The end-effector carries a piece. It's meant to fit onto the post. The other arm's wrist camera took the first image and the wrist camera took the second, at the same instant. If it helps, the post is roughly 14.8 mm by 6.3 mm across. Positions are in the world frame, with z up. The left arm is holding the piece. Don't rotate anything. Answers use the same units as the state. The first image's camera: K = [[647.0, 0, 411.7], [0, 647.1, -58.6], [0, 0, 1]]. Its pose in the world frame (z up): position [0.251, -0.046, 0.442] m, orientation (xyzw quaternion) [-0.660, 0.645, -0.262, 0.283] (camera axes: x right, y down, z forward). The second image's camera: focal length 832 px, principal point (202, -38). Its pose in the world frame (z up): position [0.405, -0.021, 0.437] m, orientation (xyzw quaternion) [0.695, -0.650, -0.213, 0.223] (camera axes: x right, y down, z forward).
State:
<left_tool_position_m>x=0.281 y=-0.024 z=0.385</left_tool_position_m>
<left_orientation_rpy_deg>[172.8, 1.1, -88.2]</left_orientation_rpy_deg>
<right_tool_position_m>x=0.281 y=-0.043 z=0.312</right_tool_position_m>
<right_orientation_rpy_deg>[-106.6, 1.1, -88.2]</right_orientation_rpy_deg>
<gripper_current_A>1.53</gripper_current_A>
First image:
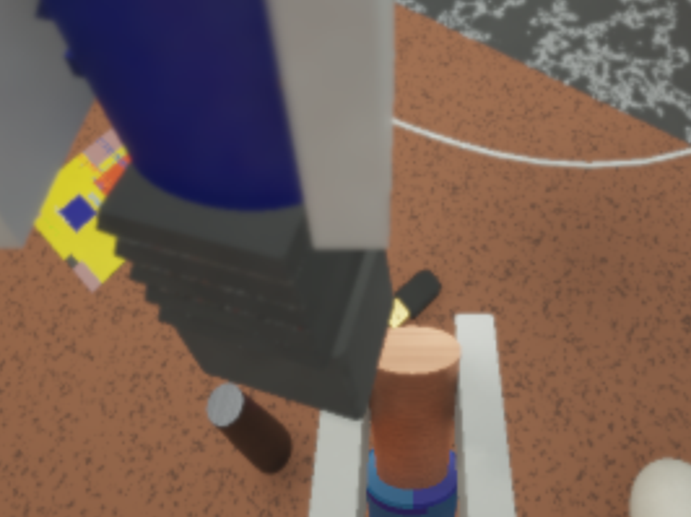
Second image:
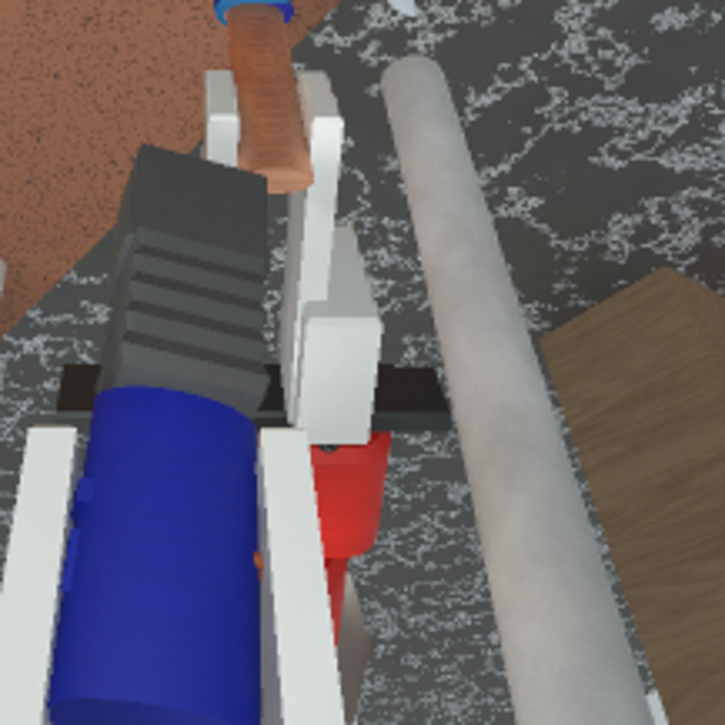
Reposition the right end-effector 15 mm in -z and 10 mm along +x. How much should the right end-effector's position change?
x=0.010 y=0.000 z=-0.015
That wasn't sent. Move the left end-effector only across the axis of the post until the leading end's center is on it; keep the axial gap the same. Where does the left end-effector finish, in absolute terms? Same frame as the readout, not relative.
x=0.281 y=-0.040 z=0.385
